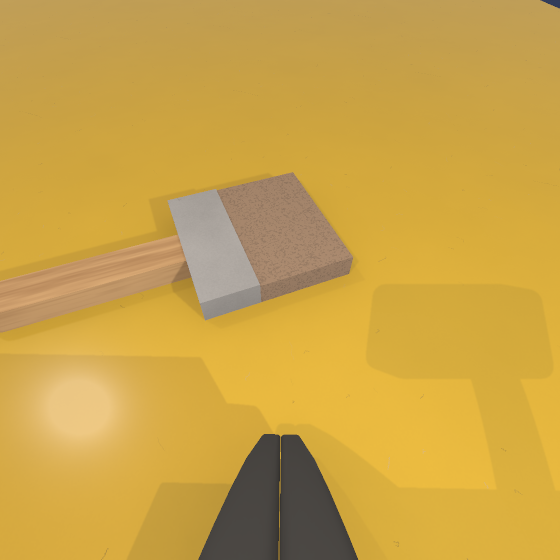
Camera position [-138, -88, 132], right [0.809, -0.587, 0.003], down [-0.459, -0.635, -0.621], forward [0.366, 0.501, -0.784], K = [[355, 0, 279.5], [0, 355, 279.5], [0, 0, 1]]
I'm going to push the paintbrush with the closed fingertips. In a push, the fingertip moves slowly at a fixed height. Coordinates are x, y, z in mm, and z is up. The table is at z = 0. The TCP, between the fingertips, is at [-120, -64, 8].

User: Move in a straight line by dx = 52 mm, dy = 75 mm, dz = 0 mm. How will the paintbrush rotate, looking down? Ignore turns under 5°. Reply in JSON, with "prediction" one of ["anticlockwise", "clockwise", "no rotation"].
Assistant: {"prediction": "anticlockwise"}

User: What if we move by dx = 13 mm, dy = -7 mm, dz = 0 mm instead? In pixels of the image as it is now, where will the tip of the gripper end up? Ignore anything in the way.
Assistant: [324, 438]

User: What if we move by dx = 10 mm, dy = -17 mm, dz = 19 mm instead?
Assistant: [348, 456]
